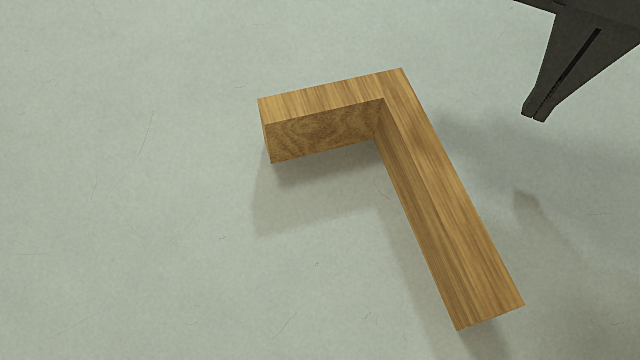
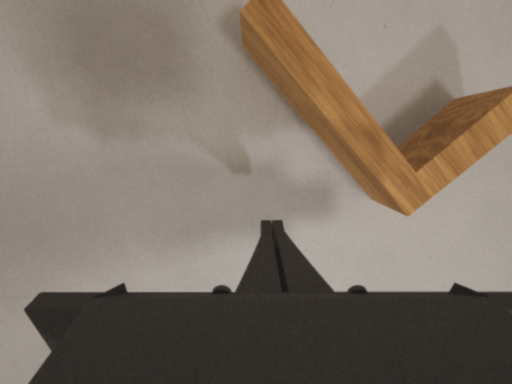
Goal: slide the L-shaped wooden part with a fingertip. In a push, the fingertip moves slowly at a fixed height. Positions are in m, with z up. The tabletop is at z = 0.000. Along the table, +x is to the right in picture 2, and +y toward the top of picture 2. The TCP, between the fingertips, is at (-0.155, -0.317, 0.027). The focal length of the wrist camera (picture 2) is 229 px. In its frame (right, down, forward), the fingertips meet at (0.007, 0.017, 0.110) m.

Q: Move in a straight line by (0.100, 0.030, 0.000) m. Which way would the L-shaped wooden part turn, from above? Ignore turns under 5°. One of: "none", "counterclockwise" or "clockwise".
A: counterclockwise
